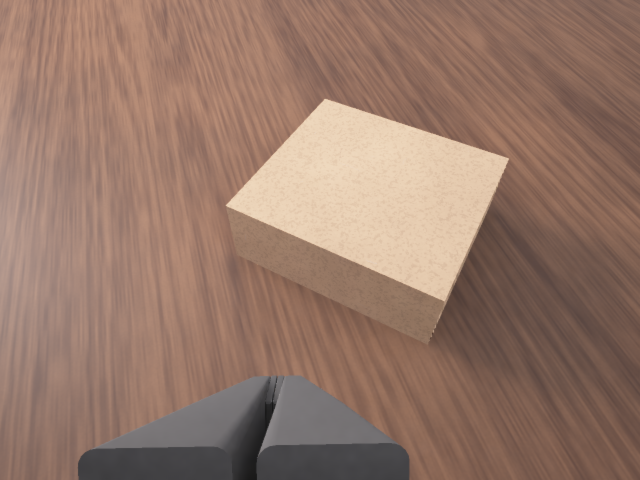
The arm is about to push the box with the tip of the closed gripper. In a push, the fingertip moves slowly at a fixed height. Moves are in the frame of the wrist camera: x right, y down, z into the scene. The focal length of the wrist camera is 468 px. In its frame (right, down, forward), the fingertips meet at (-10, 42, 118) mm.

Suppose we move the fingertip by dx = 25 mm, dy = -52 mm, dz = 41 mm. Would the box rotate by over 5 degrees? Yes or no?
No
